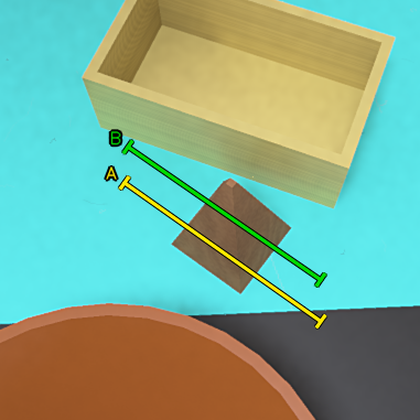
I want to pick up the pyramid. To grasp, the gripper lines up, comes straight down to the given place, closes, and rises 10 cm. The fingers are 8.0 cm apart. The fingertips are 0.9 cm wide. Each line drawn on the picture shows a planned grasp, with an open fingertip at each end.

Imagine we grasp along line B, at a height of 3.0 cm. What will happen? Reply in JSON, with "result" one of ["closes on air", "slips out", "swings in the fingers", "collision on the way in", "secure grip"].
{"result": "secure grip"}
